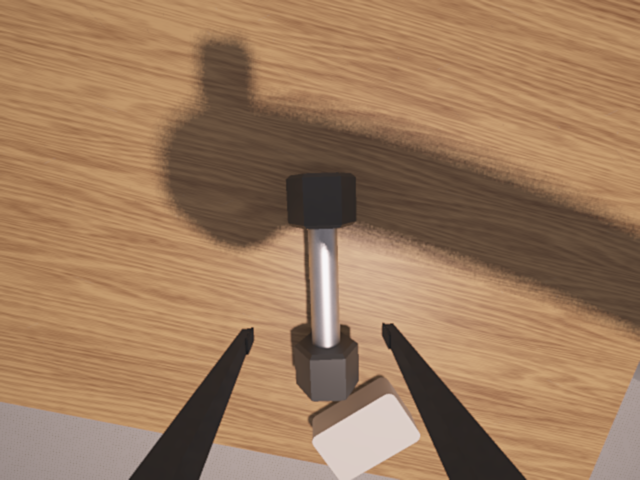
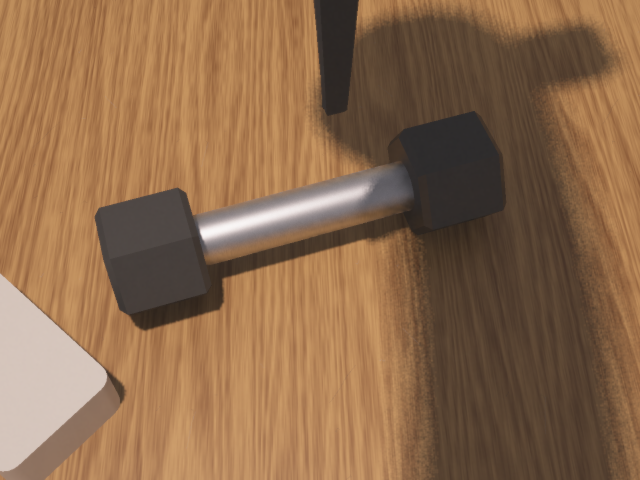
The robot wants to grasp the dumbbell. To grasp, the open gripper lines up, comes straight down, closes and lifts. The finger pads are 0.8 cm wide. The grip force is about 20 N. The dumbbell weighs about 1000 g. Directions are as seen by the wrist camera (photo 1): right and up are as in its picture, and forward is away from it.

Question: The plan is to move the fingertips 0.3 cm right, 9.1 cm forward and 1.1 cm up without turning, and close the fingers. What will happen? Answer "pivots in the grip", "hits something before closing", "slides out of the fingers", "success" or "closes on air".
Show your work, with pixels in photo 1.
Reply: Open fingertips: (281, 286) and (363, 283)
Their height above the table: 3.1 cm
Way in: clear.
The fingers overlap it by 0.5 cm from their tips.
They meet a corner or a slope.
That's too steep for friction to hold.
Answer: slides out of the fingers

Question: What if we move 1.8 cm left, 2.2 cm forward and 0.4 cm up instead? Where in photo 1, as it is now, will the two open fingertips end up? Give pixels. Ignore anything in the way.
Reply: (231, 316) and (343, 312)

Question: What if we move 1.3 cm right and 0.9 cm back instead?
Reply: (276, 338) and (411, 334)

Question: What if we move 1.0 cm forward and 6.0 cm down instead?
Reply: (258, 437) and (378, 432)

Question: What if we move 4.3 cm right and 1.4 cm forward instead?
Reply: (335, 325) and (452, 321)

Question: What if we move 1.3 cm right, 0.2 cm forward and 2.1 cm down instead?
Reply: (279, 372) and (404, 367)

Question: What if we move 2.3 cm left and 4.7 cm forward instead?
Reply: (235, 312) and (333, 308)

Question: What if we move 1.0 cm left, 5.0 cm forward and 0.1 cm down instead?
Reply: (254, 312) and (351, 309)

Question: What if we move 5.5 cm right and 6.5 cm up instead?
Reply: (360, 207) and (487, 203)
